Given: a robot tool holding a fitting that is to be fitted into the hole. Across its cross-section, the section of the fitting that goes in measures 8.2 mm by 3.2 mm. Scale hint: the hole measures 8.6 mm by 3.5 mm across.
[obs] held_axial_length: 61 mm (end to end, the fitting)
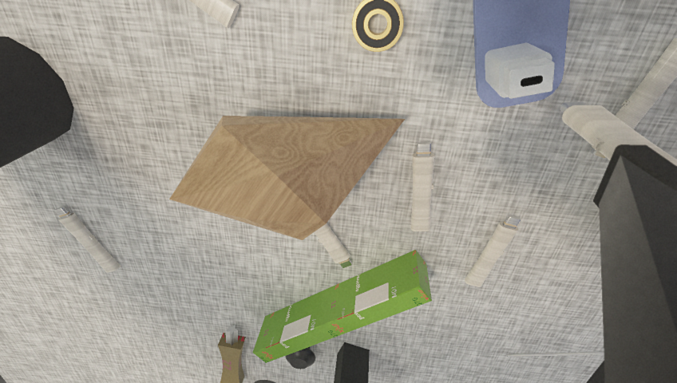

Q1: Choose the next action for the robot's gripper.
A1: Tilt the fitting's tail end 2° up in the image, pivoting on its tip. Roll it 11° counterclockwise, as seen from its tail end. Move the fitting 3.4 mm left and 0.8 mm up in the image. Then slide it straight in.

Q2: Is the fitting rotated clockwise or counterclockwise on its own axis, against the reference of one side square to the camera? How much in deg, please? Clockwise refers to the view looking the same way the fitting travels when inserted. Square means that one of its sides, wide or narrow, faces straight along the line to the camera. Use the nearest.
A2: 34° counterclockwise
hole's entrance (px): [531, 81]
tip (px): [572, 106]
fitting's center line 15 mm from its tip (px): [595, 124]
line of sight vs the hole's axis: 26°
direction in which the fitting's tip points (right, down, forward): [0.07, -0.56, 0.82]
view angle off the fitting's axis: 34°
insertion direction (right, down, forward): [0.09, -0.53, 0.84]
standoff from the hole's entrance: 29.8 mm
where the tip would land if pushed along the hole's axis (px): [539, 83]
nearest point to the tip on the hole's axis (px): [563, 104]
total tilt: 2°
